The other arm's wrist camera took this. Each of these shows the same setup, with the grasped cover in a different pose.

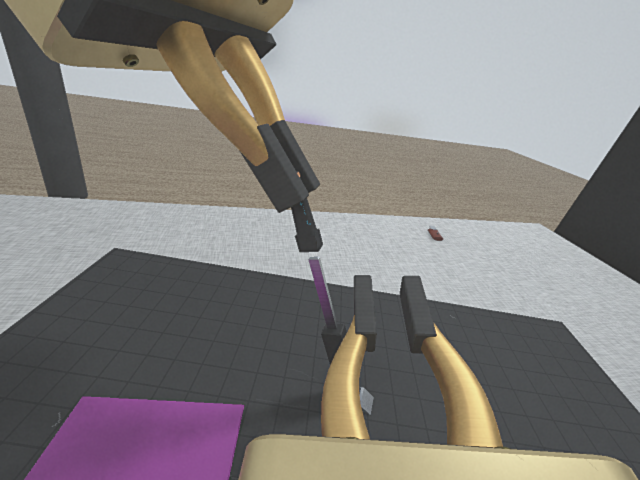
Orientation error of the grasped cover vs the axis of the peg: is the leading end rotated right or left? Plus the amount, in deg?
0°

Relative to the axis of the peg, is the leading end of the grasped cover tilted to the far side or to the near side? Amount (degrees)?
0°

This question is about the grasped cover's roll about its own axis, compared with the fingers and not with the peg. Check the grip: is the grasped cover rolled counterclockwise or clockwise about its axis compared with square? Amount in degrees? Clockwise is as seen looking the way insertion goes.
0°

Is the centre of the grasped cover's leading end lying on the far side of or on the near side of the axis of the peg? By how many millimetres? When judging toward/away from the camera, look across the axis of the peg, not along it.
0.0 mm

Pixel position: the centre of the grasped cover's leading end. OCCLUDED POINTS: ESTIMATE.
x=311, y=248

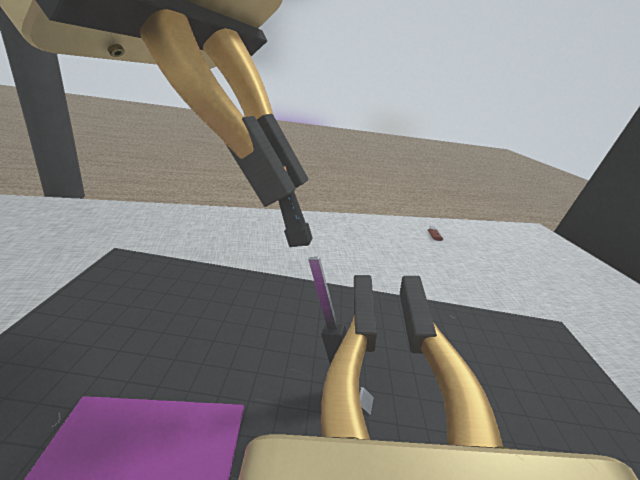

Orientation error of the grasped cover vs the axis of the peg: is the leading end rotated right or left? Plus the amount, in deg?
right, 2°

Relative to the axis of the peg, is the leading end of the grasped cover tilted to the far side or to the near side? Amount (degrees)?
far side, 2°

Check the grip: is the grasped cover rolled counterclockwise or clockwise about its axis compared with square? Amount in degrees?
counterclockwise, 4°

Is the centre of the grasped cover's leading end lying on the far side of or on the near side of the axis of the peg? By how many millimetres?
far side, 1.6 mm

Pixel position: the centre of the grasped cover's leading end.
x=301, y=243

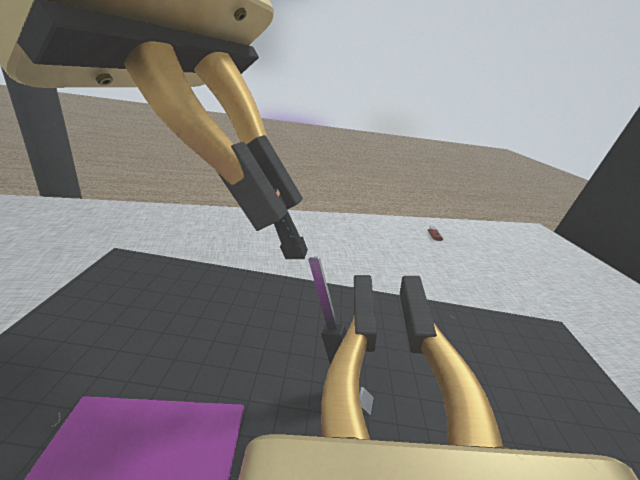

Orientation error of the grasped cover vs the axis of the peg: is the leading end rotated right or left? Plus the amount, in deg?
right, 5°

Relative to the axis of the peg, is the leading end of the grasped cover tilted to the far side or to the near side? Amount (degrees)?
far side, 14°

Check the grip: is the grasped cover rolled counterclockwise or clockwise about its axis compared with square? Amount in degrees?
counterclockwise, 3°

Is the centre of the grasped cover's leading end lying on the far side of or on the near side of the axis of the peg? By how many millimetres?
far side, 4.3 mm

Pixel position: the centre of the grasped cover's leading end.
x=296, y=254

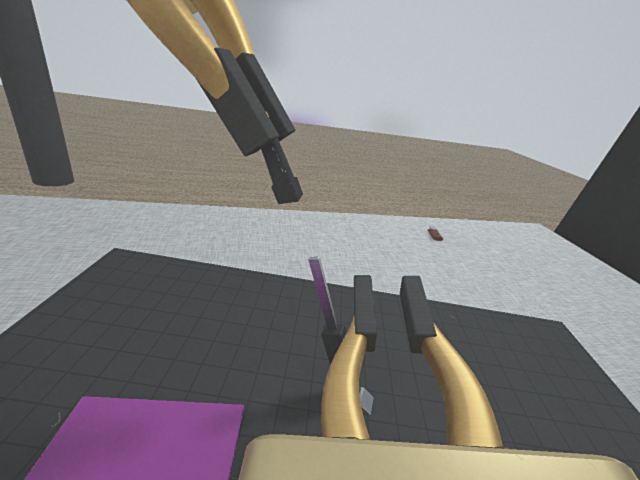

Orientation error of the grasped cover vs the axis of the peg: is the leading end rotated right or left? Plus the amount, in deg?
right, 5°

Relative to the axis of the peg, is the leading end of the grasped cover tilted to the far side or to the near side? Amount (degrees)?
far side, 8°

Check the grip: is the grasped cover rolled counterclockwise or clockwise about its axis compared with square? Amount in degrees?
0°

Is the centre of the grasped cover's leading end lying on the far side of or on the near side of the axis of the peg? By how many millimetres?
far side, 2.0 mm

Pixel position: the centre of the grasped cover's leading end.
x=290, y=199

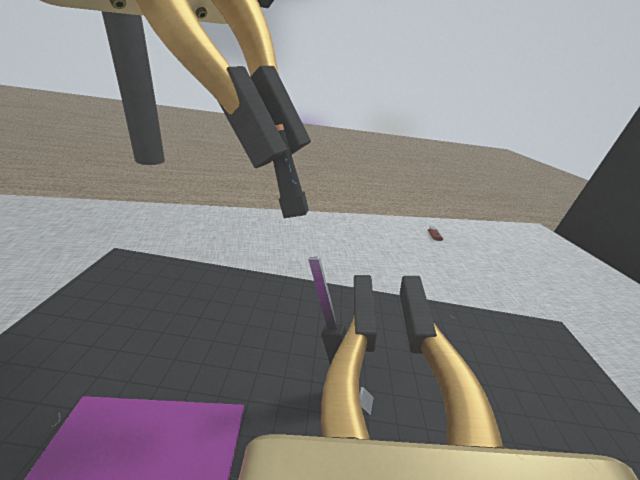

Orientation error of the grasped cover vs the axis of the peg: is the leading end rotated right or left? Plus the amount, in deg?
left, 1°

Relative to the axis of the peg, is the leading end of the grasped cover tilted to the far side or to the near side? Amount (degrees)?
near side, 3°

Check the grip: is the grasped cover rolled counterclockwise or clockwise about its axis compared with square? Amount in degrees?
counterclockwise, 26°

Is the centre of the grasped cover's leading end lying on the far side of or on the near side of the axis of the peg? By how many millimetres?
near side, 3.4 mm

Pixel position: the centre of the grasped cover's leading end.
x=296, y=214

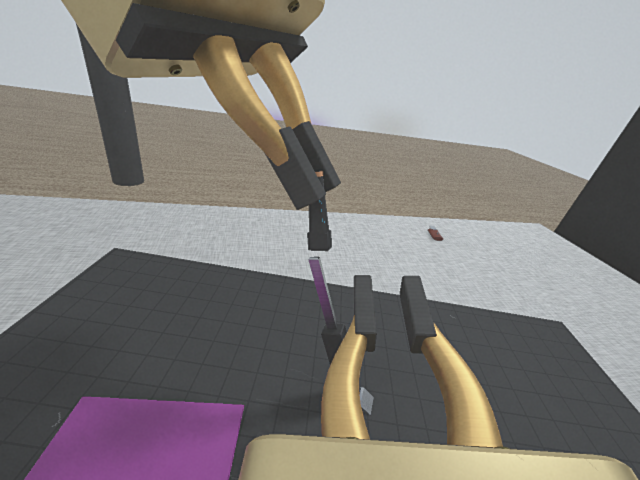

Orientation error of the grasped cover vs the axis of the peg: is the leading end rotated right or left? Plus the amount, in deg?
left, 10°

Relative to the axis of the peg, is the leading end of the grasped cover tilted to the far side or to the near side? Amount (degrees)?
near side, 10°

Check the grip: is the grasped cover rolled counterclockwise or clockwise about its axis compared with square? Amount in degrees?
counterclockwise, 10°

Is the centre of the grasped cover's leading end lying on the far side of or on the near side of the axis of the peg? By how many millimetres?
far side, 1.8 mm

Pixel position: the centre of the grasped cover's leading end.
x=320, y=249

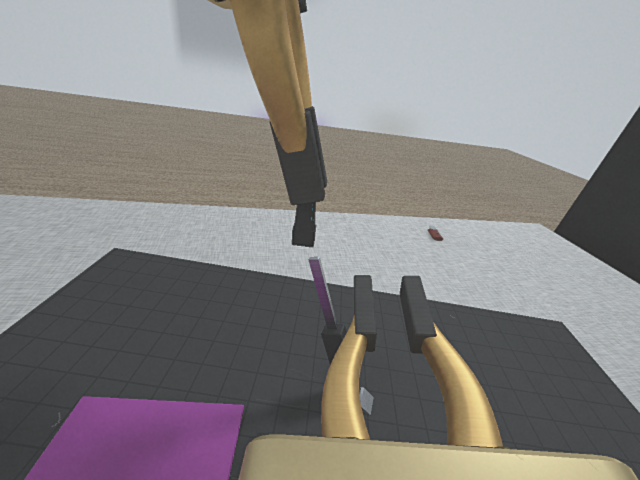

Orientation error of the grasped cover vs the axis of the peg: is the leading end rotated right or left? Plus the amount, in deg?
left, 17°

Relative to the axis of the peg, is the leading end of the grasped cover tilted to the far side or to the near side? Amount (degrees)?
far side, 10°

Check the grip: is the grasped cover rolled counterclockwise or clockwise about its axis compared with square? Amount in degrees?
0°

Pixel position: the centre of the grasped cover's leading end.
x=303, y=242

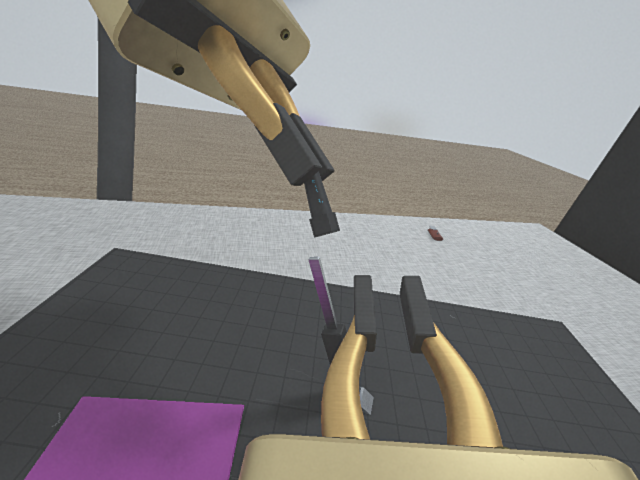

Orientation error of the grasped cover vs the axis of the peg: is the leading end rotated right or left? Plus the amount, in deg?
right, 1°

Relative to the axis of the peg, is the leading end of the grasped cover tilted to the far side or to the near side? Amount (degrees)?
near side, 23°

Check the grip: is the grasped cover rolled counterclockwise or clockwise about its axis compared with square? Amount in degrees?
clockwise, 12°

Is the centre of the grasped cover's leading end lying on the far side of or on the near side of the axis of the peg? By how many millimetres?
near side, 6.6 mm

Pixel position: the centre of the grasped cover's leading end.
x=327, y=234
